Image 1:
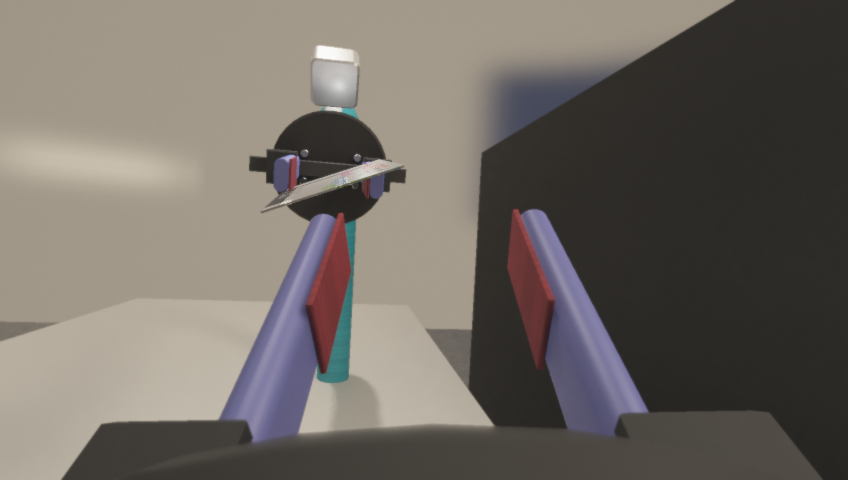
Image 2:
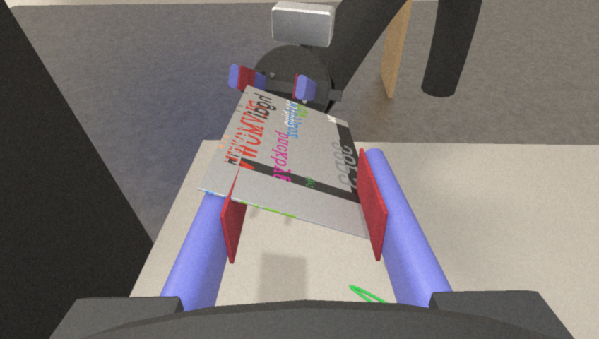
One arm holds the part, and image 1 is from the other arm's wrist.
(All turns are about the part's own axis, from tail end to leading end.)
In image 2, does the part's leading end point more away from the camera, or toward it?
Away

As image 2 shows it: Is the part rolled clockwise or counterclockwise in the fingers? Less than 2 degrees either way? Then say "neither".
Clockwise

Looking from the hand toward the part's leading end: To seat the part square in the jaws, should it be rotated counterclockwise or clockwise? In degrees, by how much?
Counterclockwise, 22 degrees
